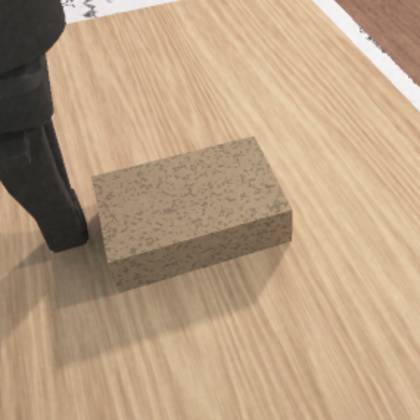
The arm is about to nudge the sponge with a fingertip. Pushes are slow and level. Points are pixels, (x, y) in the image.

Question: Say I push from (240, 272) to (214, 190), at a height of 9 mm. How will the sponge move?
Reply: It slides, and turns counterclockwise by about 35° (seen from above).
